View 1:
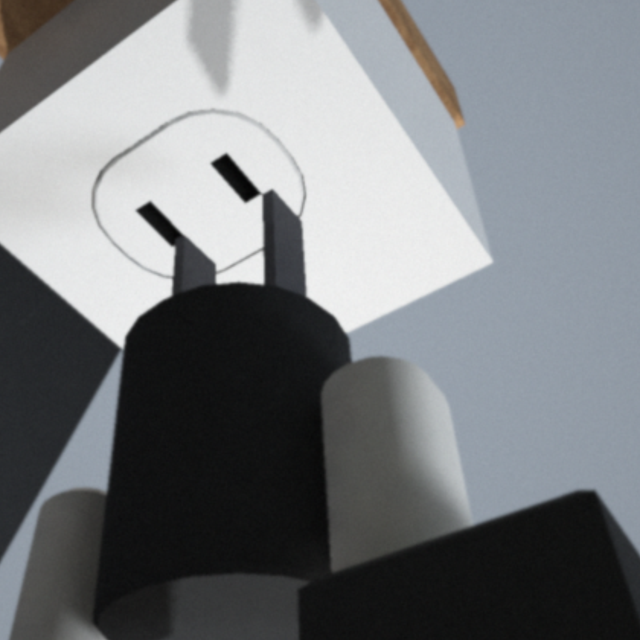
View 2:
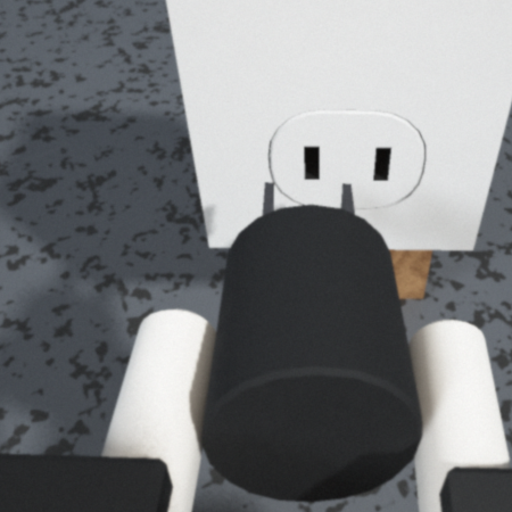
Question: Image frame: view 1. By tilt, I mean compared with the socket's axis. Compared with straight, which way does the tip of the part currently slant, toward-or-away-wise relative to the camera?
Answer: Toward the camera
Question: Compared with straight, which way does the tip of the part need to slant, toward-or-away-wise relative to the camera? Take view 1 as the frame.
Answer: Away from the camera
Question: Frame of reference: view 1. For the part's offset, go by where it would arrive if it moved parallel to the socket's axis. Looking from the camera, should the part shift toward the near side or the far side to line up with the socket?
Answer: Far side
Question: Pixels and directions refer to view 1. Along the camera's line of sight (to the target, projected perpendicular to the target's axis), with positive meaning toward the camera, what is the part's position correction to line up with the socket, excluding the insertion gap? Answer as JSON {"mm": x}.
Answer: {"mm": -4.2}
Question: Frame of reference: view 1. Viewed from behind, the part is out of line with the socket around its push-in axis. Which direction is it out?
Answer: Clockwise
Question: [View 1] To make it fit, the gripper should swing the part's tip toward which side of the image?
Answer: Right
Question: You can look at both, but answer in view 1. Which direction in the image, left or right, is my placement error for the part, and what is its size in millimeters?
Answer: Right, 5.4 mm
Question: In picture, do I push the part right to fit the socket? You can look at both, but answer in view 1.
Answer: No
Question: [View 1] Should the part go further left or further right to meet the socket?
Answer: left
